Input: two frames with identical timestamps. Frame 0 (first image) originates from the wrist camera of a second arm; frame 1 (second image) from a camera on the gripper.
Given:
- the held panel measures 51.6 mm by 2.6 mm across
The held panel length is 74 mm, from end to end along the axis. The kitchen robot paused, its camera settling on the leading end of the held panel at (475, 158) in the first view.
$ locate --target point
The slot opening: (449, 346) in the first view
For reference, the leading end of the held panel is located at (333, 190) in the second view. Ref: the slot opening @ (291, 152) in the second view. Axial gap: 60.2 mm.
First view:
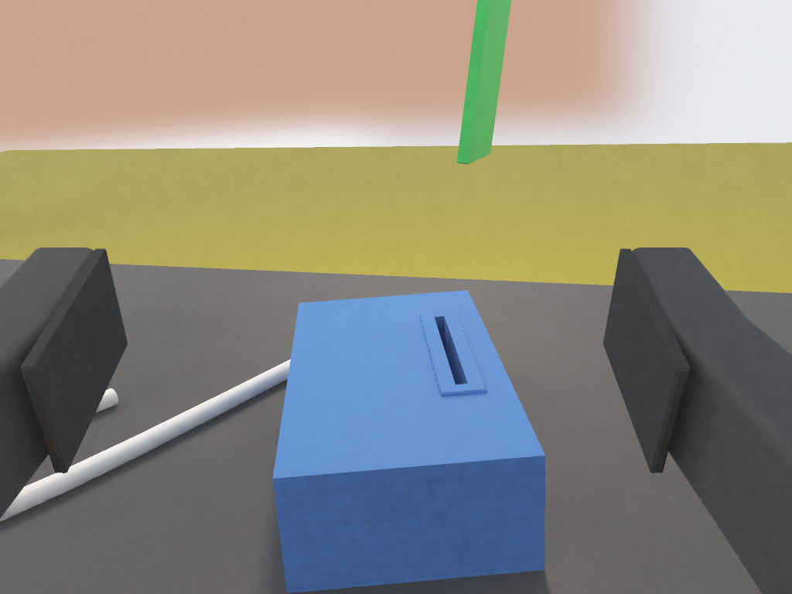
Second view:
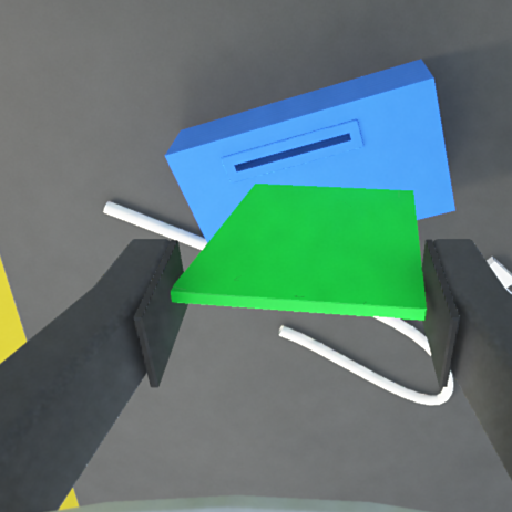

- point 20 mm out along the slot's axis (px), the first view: (446, 284)
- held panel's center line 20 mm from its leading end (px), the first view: (486, 77)
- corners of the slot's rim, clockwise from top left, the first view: (434, 316), (444, 316), (467, 383), (455, 384)
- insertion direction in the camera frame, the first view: [0.06, 0.94, 0.33]
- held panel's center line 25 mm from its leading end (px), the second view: (324, 217)
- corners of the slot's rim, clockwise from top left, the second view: (233, 165), (349, 132), (351, 140), (236, 172)
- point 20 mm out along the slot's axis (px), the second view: (289, 172)
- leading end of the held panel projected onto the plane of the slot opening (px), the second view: (330, 126)
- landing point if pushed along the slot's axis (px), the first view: (480, 371)
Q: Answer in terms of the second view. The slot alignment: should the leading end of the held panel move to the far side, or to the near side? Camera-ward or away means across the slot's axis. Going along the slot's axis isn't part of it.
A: far side
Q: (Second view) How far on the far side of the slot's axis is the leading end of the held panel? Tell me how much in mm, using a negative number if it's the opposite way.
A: -12
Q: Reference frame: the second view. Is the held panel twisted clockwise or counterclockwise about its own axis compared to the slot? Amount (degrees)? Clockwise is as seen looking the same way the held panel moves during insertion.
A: 16.1° clockwise
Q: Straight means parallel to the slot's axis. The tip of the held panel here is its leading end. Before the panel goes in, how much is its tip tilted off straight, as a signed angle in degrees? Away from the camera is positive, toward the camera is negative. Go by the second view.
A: +7.8°
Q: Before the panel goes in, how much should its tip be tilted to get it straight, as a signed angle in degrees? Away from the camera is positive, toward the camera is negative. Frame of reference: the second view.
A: -7.8°
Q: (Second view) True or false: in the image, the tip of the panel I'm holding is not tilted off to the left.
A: True
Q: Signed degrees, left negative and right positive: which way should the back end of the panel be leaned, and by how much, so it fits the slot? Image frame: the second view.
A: +7.6°
